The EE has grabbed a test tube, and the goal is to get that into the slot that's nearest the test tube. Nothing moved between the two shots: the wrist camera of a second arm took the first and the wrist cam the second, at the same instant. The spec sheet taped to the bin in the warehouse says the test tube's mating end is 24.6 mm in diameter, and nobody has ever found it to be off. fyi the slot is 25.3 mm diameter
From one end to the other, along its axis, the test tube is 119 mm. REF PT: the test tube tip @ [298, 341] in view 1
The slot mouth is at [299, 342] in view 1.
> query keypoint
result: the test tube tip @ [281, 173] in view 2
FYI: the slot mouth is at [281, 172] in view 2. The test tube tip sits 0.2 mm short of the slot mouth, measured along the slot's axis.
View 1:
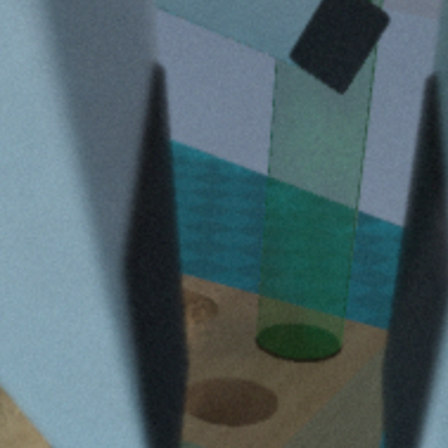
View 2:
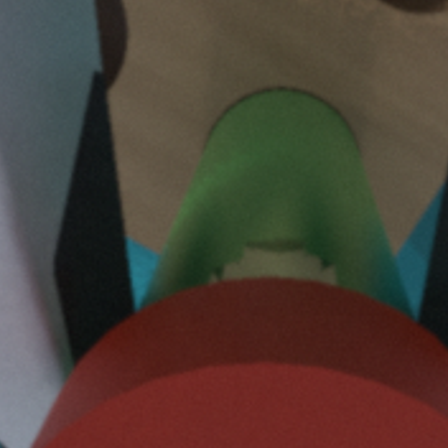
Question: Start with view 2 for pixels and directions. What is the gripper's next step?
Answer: It's lined up and straight, so push it straight in.
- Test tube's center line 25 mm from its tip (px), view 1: [306, 258]
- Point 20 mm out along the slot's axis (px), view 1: [305, 276]
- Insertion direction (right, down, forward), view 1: [-0.08, 0.83, 0.55]
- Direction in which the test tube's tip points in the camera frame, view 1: [-0.08, 0.83, 0.55]
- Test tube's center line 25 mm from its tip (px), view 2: [280, 210]
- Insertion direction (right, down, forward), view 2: [0.02, -0.46, 0.89]
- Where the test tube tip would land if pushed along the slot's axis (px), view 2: [281, 172]
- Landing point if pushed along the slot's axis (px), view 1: [298, 342]
